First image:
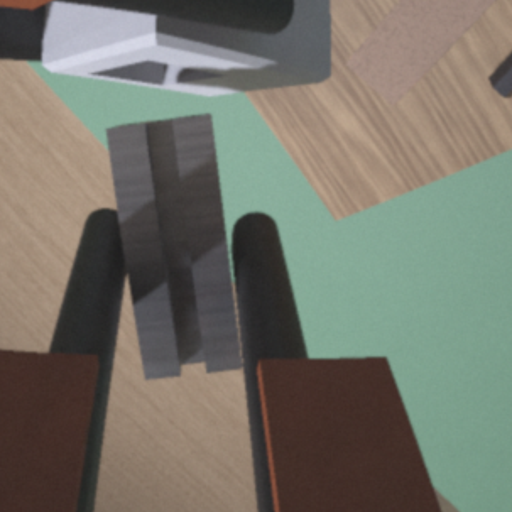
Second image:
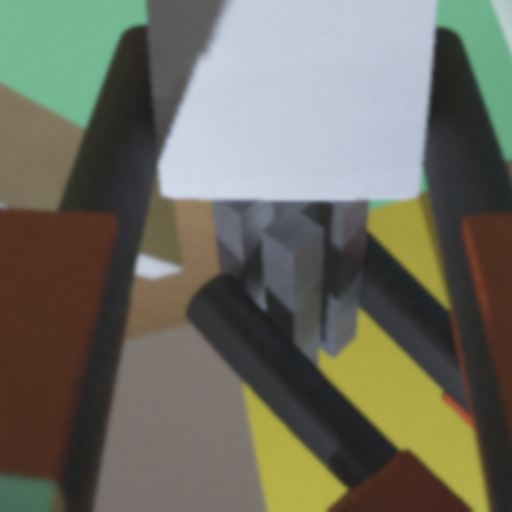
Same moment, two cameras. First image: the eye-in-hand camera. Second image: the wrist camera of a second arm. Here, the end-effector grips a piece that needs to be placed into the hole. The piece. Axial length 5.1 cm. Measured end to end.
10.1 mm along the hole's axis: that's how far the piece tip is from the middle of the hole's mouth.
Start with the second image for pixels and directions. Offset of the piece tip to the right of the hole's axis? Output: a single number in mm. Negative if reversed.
+3.8
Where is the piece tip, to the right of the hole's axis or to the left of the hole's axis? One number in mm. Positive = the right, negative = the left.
+3.8
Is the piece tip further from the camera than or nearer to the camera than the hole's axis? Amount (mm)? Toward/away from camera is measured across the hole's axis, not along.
nearer, 1.5 mm
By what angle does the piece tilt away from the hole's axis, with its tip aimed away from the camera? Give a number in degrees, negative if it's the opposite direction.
-12
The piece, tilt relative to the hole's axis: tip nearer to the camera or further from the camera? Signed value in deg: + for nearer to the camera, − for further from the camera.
+12
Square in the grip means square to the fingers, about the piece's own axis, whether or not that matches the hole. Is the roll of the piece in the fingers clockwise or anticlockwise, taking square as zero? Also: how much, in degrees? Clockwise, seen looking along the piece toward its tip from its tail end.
anticlockwise, 1°
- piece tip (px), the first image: (161,120)
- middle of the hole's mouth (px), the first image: (156,74)
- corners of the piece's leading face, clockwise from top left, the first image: (105,128), (119,124), (209,113), (211,114)
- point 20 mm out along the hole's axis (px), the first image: (153,169)
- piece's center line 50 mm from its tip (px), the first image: (193,350)
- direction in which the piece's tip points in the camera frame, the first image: [-0.13, -0.98, -0.13]
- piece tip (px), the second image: (291,190)
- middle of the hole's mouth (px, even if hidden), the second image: (268,138)
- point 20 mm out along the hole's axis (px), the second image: (269,228)
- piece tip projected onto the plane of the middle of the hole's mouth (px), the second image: (291,143)
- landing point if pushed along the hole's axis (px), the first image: (163,71)
